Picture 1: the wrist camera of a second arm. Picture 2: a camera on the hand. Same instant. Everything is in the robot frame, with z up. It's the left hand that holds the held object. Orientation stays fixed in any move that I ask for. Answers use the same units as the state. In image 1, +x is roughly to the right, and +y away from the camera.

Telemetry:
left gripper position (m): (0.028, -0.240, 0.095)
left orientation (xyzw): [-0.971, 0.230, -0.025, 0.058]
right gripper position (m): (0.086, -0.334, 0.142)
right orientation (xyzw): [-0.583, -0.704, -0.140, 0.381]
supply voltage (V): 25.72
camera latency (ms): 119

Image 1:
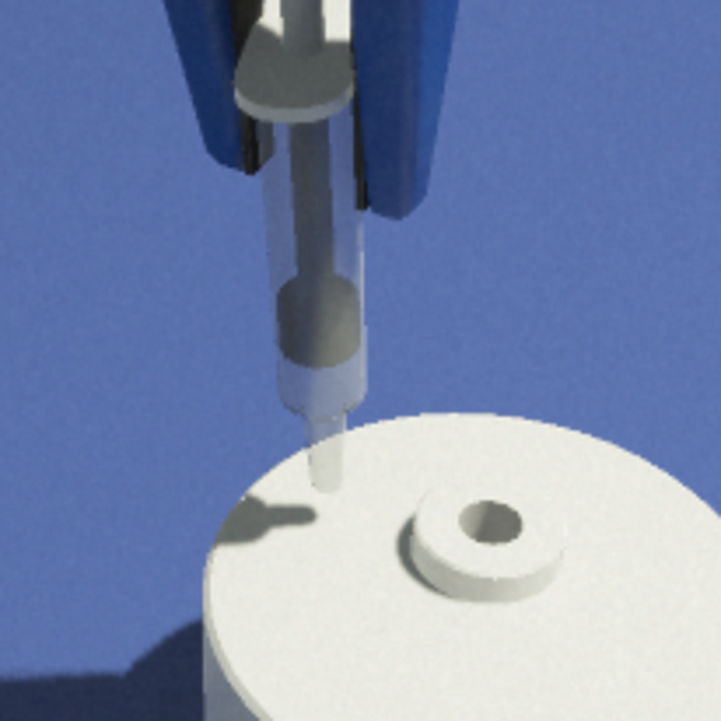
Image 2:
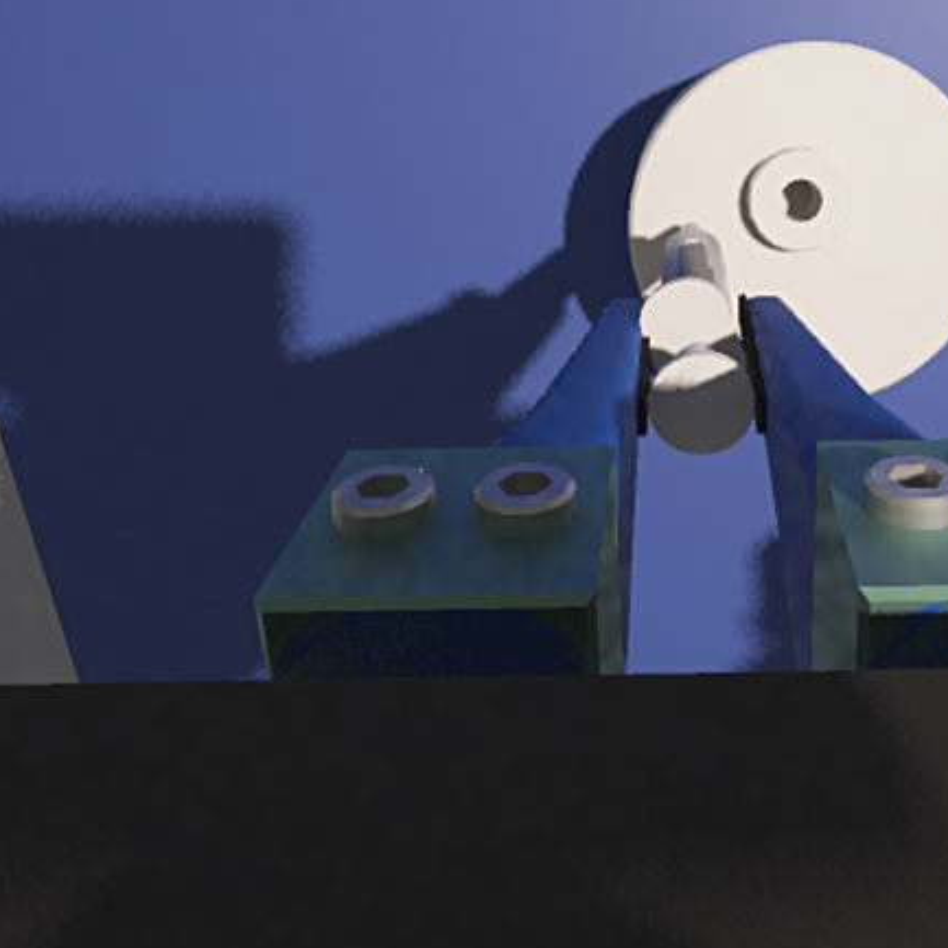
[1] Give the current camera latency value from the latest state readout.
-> 119 ms
